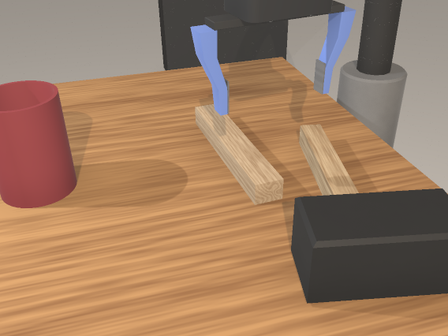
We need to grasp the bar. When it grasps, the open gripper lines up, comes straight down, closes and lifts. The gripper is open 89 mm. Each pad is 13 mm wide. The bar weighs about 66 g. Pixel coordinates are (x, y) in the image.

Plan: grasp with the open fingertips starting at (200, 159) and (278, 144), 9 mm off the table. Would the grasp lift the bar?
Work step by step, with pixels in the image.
Way in: clear.
The fingers overlap it by 13 mm from their tips.
Width at the pads: 27 mm
Once gripped, the pads press on it head-on.
Weight: about 66 g
Center of mass: (233, 147), 8 mm horizontally from the middle of where it's gripped
The pads can hold that.
Answer: Yes
